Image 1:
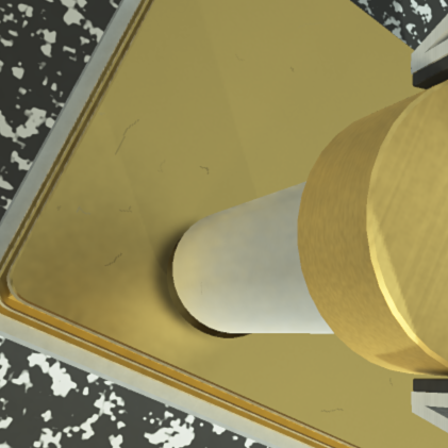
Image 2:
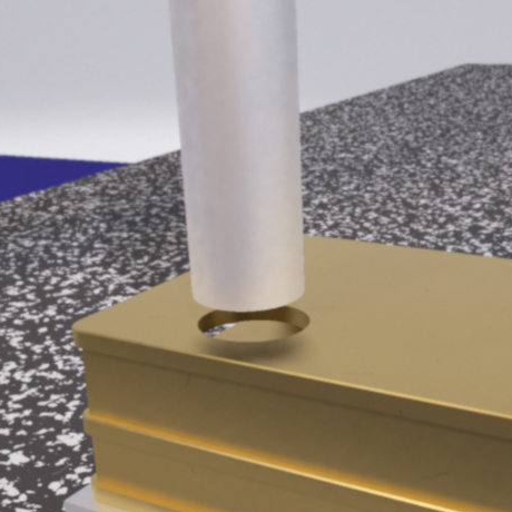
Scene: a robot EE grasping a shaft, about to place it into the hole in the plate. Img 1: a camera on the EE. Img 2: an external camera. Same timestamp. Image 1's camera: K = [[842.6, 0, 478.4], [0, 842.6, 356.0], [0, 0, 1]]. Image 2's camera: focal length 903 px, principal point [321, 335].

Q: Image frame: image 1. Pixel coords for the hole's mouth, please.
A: [227, 279]
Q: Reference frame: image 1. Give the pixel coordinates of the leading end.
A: [234, 272]
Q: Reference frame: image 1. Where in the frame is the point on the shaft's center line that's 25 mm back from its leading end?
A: [278, 265]
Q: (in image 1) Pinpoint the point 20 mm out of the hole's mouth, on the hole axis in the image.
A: [260, 270]
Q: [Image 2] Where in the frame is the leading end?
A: [248, 291]
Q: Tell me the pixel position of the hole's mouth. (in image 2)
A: [253, 321]
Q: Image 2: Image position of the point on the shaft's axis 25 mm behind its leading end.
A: [242, 186]
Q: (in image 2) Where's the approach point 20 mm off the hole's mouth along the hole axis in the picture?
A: [250, 240]
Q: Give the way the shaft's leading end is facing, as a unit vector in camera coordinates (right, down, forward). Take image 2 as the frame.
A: [0.02, 0.92, 0.39]
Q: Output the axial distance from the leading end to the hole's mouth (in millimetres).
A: 7 mm
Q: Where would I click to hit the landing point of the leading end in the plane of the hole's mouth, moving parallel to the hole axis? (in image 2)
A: [250, 320]
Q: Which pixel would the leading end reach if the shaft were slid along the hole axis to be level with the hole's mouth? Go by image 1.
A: [223, 275]
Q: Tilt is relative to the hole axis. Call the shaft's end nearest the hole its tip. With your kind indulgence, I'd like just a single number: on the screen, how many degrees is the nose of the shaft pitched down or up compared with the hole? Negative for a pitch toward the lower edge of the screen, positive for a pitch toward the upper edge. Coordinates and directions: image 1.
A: +2°
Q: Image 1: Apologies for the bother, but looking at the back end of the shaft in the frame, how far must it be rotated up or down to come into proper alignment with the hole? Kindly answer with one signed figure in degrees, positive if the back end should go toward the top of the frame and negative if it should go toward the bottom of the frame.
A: +2°
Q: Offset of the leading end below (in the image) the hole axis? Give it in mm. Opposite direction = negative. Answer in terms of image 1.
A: -1
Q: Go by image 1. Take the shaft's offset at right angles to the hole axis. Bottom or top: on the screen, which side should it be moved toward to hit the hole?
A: bottom
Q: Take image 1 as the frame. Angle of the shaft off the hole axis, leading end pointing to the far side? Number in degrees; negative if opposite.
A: +1
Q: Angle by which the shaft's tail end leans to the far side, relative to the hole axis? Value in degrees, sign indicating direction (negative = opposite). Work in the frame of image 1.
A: -1
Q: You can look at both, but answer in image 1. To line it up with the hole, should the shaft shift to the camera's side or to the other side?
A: the other side
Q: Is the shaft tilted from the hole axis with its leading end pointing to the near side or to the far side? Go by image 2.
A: Far side
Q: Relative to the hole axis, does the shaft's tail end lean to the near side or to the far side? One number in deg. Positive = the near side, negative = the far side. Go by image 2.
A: +2
